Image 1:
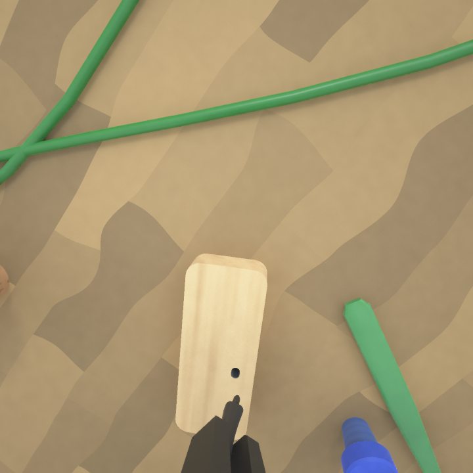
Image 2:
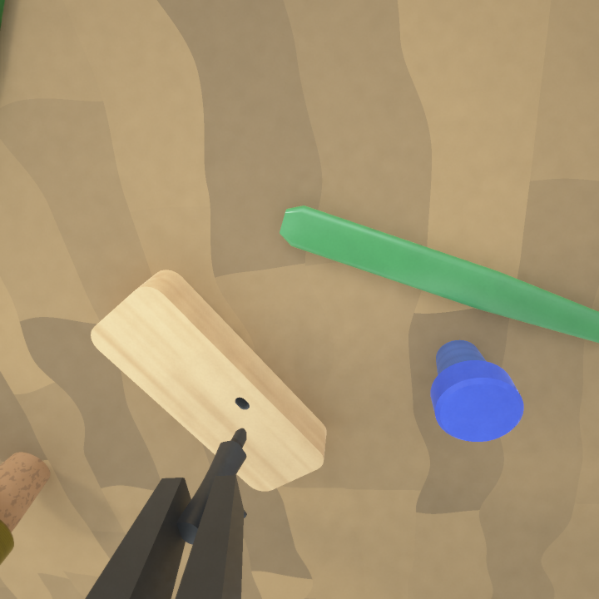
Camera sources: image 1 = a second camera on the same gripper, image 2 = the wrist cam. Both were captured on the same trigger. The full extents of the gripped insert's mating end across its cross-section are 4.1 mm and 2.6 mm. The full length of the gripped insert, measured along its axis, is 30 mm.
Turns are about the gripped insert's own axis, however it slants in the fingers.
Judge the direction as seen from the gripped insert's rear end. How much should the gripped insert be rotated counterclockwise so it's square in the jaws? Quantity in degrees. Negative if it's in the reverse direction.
-23
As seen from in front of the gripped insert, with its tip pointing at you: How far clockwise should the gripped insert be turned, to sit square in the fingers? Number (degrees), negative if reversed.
-23
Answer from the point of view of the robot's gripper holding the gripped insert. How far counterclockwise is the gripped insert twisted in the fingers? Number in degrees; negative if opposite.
23
